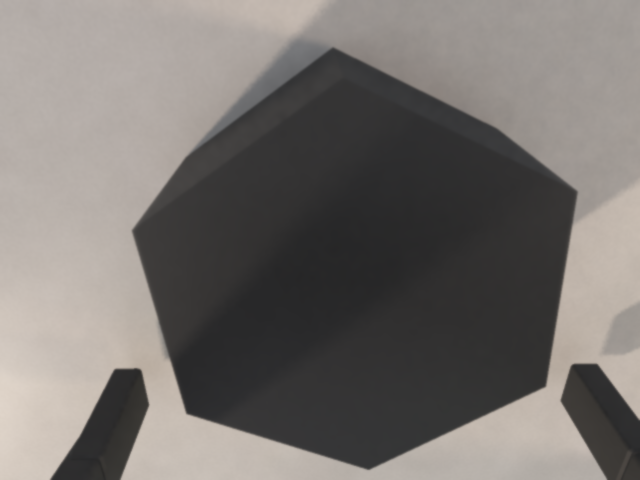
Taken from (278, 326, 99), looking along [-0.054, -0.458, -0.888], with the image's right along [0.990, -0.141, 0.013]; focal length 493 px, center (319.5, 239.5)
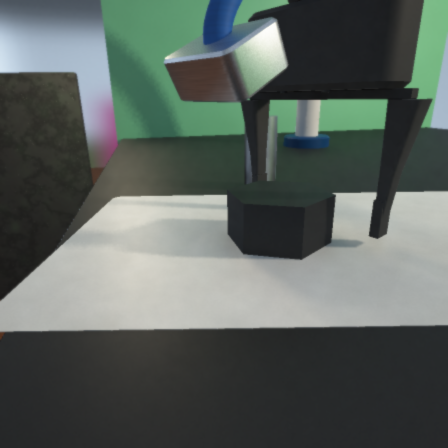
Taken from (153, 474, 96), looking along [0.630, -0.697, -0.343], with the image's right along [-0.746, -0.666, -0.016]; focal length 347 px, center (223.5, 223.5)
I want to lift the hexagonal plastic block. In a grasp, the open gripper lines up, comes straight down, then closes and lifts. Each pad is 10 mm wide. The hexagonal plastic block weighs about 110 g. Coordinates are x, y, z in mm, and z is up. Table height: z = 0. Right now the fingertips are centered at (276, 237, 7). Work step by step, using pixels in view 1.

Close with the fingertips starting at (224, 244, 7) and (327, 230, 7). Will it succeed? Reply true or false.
Open fingertips: (146, 387) and (564, 382)
Their height above the table: 7 mm
Way in: clear.
The fingers overlap it by 28 mm from their tips.
They only catch its edge, so the first finger pushes it aside.
Answer: false
